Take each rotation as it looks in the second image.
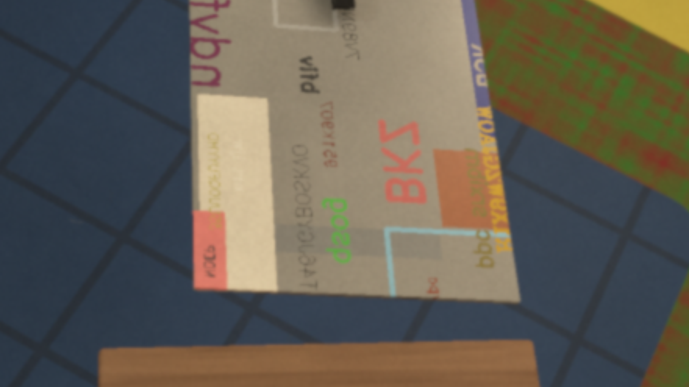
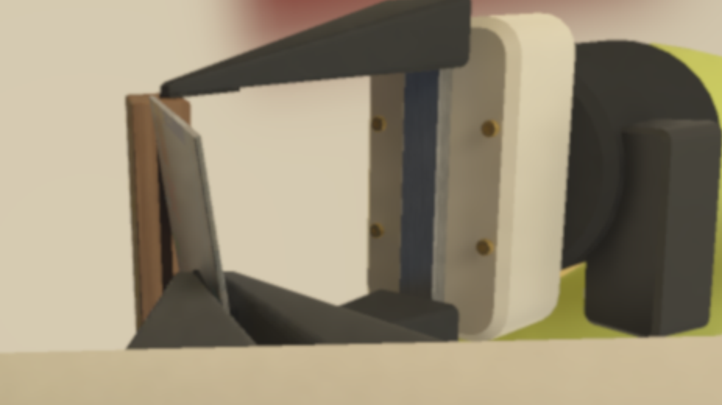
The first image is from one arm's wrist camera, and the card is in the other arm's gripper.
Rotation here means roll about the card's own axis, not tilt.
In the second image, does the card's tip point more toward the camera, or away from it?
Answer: away
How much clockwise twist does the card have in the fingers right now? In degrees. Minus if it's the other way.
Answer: -9
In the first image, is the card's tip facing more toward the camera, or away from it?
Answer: toward
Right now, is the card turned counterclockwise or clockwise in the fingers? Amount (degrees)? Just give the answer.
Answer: 9° counterclockwise
